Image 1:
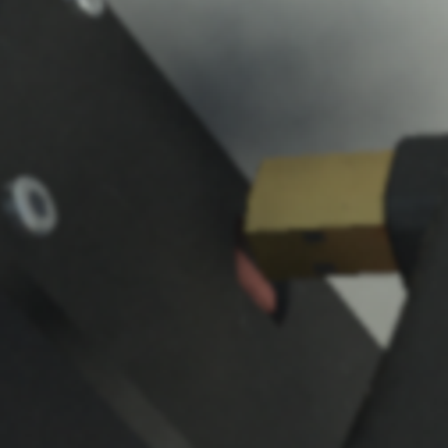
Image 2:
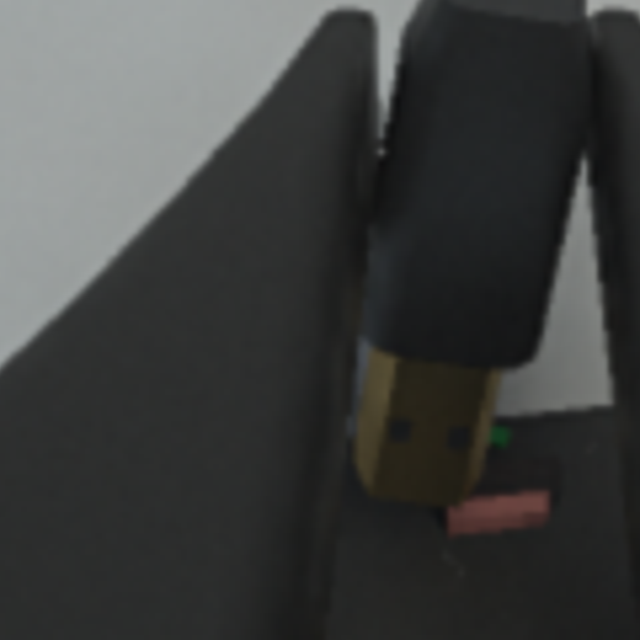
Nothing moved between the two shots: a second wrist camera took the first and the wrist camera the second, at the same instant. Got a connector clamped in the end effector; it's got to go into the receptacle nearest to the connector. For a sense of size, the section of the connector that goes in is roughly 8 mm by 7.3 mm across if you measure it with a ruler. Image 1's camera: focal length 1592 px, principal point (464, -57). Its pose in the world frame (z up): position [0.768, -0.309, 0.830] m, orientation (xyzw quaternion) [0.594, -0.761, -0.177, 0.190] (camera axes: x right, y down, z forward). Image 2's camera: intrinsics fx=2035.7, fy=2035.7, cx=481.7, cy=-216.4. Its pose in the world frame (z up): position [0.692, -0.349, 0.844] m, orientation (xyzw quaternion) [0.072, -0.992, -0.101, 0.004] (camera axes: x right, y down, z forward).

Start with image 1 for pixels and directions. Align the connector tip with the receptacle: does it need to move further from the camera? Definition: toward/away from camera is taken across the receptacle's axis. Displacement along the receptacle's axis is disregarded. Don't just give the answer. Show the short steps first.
Image 1: leading end at (262, 224), receptacle at (261, 273)
Image 2: leading end at (416, 463), receptacle at (495, 495)
Let g be the gap along the axis, d the offset away from image 1's camera, and s the offset downward in image 1
s ≈ -3.6 mm
In image 1 it looks 1.7 mm out along the axis: 0.93 g + 0.37 d + 0.01 s = 1.7
In image 2 it looks -4.6 mm across the axis (right is positive): 0.64 d + 0.77 s = -4.6
Solving: g = 3.0 mm, d = -2.9 mm
Answer: yes
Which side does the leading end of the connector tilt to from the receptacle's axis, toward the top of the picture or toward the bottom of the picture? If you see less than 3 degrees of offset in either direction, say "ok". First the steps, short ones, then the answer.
Leading end at (262, 224)
10 mm back along its center line: (379, 217)
If it were straight, that would be at (367, 173)
The difference has a component of 45.2 px toward the bottom of the picture
At about 12.42 px/mm, that's 45.2 / 12.42 = 3.6 mm
Its back end leans asin(3.6 / 10) = 21° that way, so its leading end points toward the top of the picture
Answer: up
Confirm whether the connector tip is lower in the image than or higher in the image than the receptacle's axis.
higher
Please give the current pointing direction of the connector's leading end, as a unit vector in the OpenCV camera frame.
[-0.97, 0.09, 0.22]
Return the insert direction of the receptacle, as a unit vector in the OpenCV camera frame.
[-0.88, 0.45, 0.18]
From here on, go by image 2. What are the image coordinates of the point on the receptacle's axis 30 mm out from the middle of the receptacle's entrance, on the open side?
(432, 46)
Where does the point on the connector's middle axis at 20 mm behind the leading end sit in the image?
(469, 204)
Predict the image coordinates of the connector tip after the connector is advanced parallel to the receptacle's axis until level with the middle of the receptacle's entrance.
(423, 505)
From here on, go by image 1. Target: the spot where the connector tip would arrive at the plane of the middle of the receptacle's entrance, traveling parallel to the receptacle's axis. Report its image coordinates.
(232, 239)
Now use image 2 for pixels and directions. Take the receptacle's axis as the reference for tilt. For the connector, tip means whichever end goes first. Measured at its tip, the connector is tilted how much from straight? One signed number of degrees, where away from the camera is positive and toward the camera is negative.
+15°
